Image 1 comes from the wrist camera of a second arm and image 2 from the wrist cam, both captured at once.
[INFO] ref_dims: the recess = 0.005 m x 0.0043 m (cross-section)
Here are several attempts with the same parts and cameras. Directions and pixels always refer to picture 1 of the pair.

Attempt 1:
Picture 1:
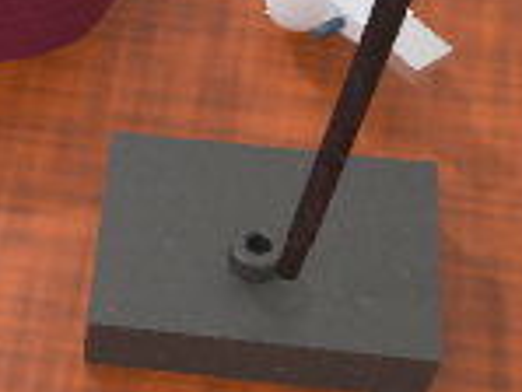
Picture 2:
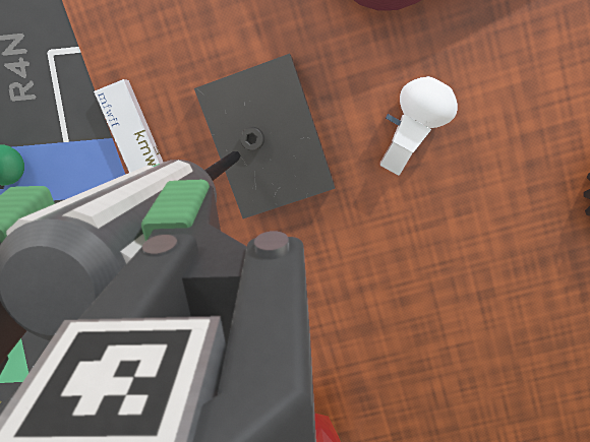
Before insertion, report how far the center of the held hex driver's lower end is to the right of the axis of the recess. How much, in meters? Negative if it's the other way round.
0.0059
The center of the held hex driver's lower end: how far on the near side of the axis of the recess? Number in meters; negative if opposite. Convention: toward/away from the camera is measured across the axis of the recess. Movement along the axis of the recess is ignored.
0.0074
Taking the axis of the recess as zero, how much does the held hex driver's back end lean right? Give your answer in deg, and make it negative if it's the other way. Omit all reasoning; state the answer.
3
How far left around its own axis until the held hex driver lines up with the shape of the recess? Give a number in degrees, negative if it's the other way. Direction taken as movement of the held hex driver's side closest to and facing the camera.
-16
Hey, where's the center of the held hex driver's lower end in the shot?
x=287, y=271
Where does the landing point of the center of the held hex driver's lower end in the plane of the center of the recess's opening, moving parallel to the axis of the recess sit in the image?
x=283, y=283

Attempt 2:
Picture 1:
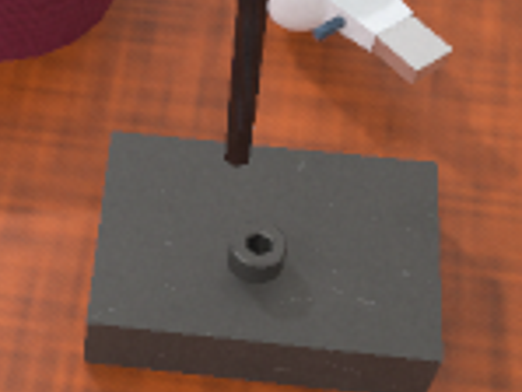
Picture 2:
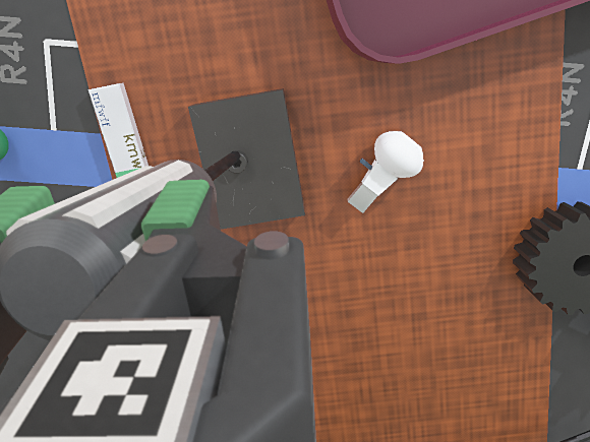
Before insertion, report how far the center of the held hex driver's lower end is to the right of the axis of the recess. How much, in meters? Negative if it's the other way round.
-0.0069
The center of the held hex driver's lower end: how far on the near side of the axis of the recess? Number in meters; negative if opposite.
-0.0028
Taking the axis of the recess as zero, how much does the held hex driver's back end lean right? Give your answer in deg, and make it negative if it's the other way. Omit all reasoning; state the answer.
-4
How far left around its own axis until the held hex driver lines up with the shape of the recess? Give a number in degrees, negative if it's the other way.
-7
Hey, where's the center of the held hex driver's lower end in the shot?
x=237, y=157
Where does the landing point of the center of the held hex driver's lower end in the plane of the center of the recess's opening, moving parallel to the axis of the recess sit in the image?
x=223, y=223

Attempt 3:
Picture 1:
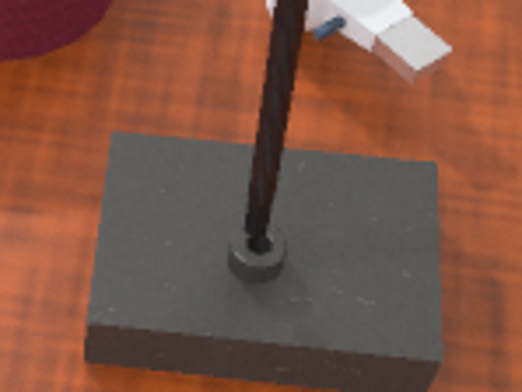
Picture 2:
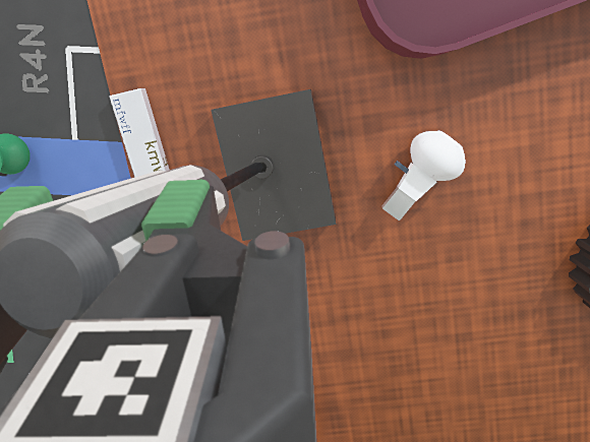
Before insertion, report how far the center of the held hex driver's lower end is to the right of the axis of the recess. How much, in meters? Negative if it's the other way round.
-0.0012
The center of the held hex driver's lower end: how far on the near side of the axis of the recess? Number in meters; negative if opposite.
0.0006
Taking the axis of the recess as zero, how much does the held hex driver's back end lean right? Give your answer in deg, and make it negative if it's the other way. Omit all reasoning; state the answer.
-3
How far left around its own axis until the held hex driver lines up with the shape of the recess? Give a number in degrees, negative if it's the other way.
-9
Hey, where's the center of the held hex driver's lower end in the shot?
x=256, y=228
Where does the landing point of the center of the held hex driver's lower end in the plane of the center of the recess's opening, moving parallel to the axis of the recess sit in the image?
x=252, y=244

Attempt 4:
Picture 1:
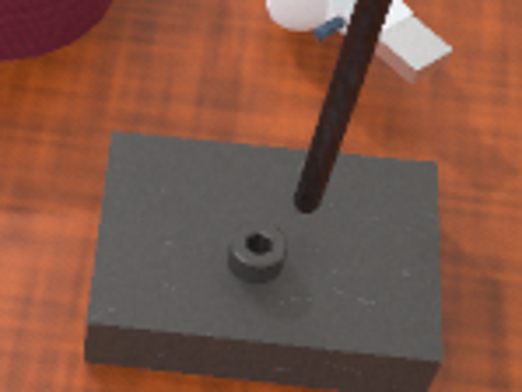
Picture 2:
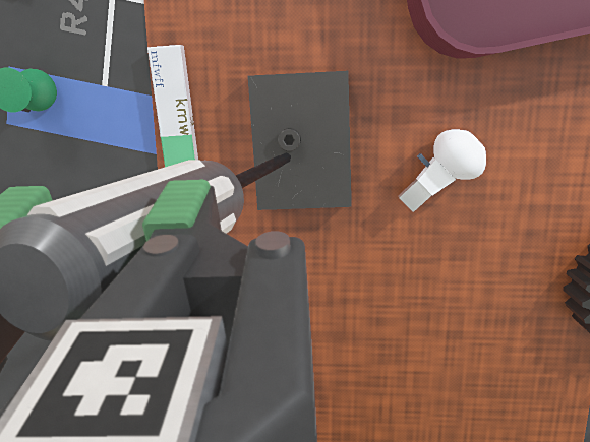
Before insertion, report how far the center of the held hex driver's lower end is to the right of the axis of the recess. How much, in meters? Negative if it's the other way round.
0.0059
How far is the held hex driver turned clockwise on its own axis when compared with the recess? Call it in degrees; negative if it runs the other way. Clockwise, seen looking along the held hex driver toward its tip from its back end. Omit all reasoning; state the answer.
-21
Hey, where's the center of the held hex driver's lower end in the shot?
x=306, y=203
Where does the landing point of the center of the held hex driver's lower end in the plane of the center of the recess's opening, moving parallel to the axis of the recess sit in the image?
x=293, y=248
